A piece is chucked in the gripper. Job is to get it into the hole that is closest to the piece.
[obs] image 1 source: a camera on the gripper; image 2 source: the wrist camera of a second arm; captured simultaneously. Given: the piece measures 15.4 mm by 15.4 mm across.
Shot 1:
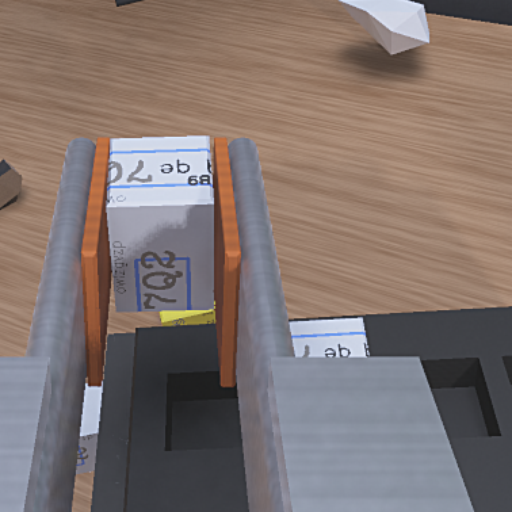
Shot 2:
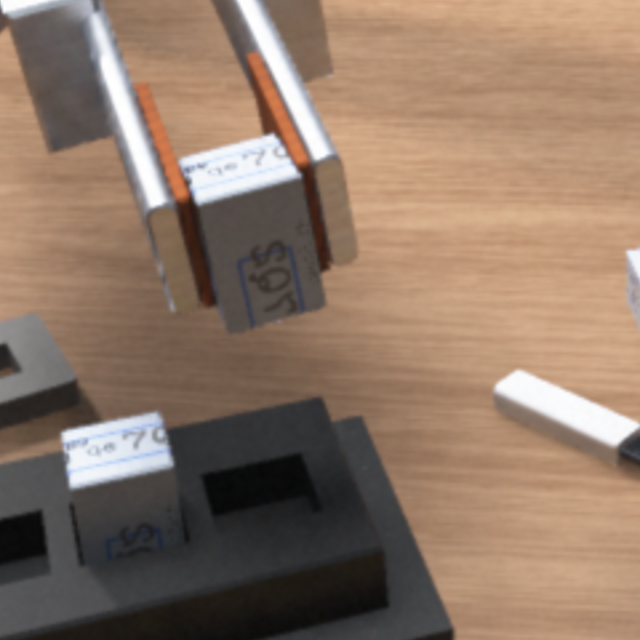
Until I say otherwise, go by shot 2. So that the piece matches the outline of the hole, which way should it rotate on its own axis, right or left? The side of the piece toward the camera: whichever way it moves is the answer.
left
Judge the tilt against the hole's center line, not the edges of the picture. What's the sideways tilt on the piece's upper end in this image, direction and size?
Left, 5.0°
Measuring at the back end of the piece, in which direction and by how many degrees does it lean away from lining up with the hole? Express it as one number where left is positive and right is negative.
+5.0°
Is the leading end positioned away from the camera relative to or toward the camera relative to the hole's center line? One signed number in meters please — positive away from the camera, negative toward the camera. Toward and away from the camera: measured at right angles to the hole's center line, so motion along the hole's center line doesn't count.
0.000
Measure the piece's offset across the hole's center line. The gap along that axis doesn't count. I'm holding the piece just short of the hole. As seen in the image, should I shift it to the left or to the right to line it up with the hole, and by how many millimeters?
To the left, 4 mm
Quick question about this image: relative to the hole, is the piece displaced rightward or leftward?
It's displaced rightward.
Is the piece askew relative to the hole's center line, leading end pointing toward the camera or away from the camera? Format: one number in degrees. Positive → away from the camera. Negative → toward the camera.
0.5
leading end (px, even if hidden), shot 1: (164, 276)
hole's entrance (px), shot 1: (211, 408)
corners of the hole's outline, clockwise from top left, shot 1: (167, 373), (254, 368), (258, 446), (164, 451)
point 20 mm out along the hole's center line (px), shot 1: (200, 339)
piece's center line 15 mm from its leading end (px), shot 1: (161, 210)
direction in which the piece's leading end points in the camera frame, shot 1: [0.03, 0.79, 0.61]
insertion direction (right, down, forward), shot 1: [0.12, 0.79, 0.60]
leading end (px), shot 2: (267, 299)
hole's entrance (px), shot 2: (260, 492)
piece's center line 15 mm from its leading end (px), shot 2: (249, 215)
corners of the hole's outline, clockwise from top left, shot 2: (200, 474), (301, 452), (323, 510), (217, 535)
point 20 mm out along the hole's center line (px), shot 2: (248, 390)
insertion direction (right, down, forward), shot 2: [0.01, 0.90, 0.44]
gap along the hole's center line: 0.036 m
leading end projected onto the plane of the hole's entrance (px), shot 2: (288, 487)
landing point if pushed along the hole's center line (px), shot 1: (187, 408)
